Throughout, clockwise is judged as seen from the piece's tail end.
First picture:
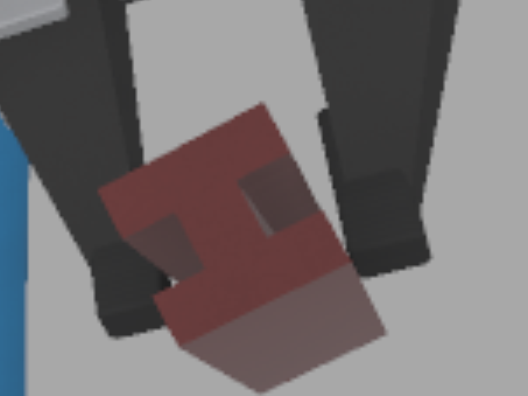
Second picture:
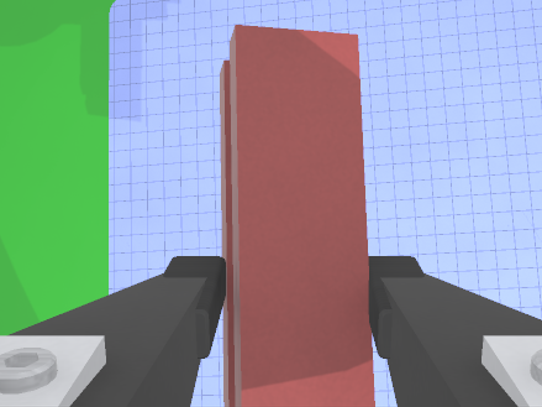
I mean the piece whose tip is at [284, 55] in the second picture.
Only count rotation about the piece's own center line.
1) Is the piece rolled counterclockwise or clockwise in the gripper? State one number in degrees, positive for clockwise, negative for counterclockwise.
13

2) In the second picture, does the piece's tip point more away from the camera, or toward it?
away

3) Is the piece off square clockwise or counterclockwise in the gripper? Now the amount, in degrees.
clockwise, 13°
